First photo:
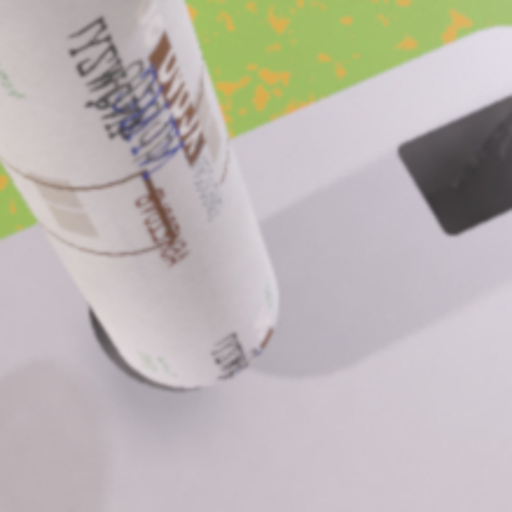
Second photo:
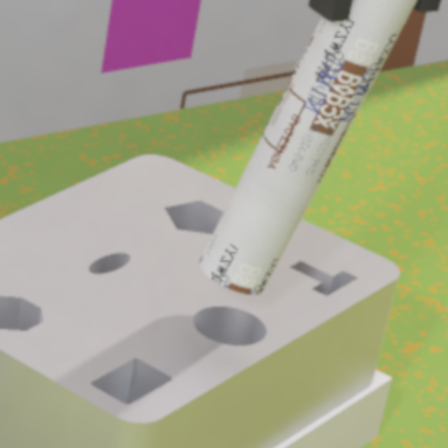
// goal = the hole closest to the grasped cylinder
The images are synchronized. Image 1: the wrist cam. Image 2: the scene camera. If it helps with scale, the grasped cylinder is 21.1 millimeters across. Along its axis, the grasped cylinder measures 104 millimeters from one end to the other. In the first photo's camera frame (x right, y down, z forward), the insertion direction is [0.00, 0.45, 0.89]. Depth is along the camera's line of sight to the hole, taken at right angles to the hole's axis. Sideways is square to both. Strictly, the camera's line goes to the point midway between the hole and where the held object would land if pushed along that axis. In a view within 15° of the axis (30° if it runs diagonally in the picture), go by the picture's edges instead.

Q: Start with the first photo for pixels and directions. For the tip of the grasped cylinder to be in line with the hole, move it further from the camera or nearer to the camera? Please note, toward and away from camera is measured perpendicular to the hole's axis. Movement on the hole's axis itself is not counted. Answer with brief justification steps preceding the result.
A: The first photo: tip at [190, 301], hole at [173, 304]
The second photo: tip at [231, 275], hole at [229, 325]
Let g be the gap along the axis, d the offset away from the first photo's camera, and s the offset to the right in the first photo
s ≈ 1.7 mm
In the first photo it looks 1.2 mm out along the axis: 0.28 g + 0.96 d - 0.01 s = 1.2
In the second photo it looks 15.3 mm out along the axis: 0.86 g - 0.51 d - 0.1 s = 15.3
Solving: g = 16.0 mm, d = -3.4 mm
Answer: Further
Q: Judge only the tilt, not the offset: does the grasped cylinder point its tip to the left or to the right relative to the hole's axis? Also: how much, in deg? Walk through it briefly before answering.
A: Tip at [190, 301]
50 mm back along its center line: [113, 135]
If it were straight, that would be at [251, 160]
The difference has a component of 137.5 px to the left
At about 10.55 px/mm, that's 137.5 / 10.55 = 13.0 mm
Its top leans asin(13.0 / 50) = 15° that way, so its tip points to the right
Answer: 15° right
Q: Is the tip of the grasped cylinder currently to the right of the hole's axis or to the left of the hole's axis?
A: Right
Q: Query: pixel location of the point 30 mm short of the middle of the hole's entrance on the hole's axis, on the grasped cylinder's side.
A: [202, 235]
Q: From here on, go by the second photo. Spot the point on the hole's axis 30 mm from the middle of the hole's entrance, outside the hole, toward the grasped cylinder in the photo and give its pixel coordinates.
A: [246, 241]
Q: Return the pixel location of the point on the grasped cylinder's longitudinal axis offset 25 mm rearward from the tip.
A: [267, 206]
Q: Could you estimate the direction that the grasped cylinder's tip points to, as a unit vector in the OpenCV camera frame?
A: [-0.31, 0.83, 0.46]
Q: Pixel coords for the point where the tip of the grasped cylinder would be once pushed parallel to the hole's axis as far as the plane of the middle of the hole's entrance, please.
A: [223, 319]
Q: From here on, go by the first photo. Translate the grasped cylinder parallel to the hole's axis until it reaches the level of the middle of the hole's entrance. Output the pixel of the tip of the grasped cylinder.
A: [176, 334]
